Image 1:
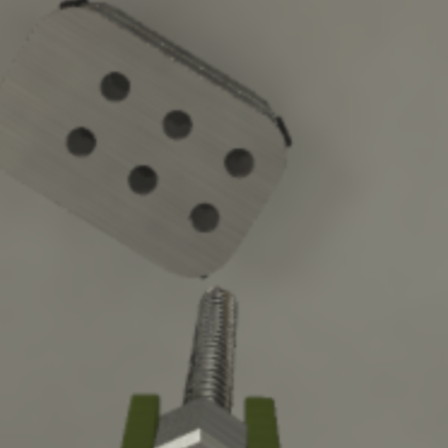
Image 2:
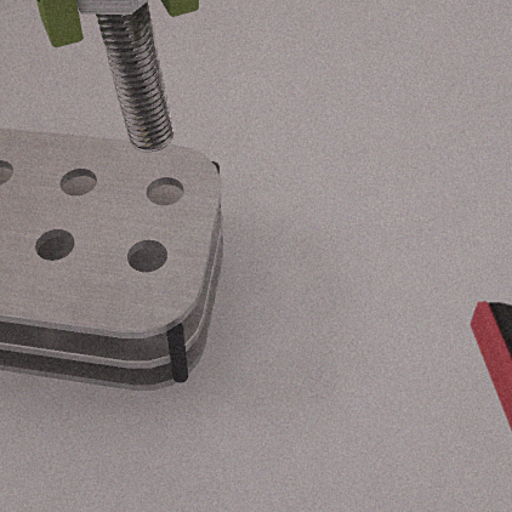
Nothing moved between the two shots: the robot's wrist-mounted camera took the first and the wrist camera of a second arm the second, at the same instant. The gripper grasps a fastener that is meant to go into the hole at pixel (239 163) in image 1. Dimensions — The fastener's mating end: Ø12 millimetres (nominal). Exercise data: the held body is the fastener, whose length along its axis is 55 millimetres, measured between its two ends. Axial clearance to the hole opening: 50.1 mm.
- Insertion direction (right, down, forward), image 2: [0.06, 0.65, 0.76]
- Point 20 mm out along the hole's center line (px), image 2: (160, 148)
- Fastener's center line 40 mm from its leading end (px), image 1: (205, 420)
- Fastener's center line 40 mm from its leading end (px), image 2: (121, 8)
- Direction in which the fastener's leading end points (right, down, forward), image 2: [0.14, 0.63, 0.77]
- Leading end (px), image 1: (218, 304)
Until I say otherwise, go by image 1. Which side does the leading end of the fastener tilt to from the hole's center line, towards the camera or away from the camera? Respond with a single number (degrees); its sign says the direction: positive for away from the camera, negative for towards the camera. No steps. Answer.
0
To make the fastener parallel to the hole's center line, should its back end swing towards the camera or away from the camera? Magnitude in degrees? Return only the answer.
0°
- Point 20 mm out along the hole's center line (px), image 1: (241, 184)
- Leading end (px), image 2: (151, 136)
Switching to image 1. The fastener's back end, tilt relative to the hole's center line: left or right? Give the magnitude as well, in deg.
Left, 5°
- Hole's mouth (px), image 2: (165, 191)
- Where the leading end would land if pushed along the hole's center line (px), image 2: (166, 254)
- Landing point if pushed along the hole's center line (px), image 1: (218, 222)
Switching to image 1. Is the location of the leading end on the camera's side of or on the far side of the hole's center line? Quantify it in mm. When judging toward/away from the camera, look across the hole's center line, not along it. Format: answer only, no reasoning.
Far side, 24.2 mm
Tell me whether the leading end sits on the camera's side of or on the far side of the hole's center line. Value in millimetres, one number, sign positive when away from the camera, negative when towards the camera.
24.2
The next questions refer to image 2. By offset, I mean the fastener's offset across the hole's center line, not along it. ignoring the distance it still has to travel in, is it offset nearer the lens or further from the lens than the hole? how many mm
nearer the lens, 26.1 mm
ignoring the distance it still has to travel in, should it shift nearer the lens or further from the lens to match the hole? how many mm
further from the lens, 26.1 mm
